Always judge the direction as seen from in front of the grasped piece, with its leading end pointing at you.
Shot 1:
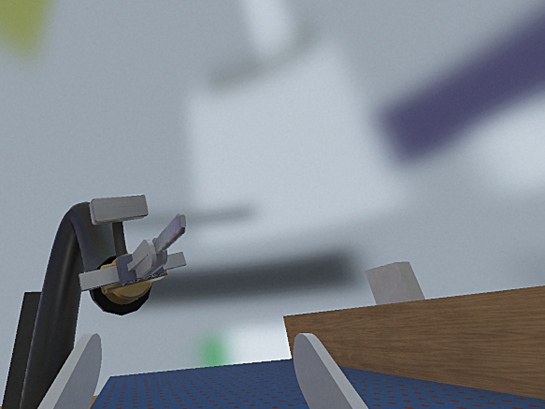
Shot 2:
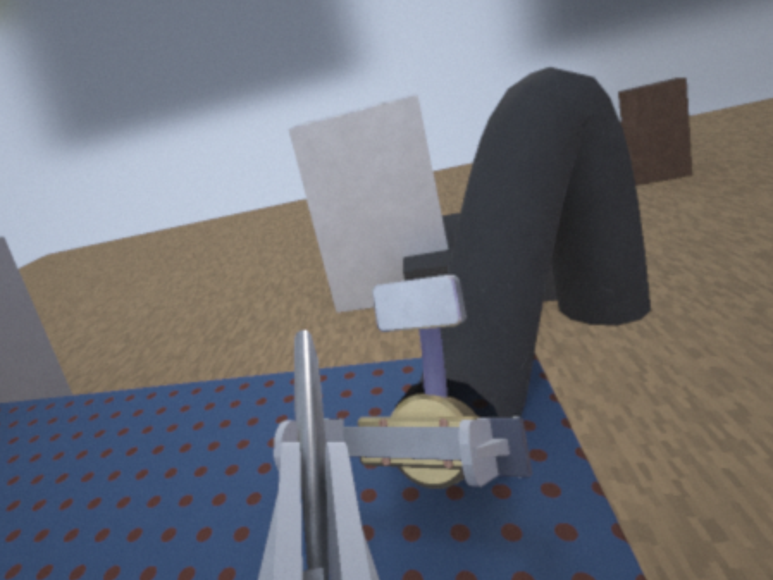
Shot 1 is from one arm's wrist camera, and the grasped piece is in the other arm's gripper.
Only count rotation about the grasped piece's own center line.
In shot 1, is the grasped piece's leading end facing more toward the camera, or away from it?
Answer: toward
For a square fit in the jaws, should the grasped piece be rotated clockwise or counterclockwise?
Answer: counterclockwise
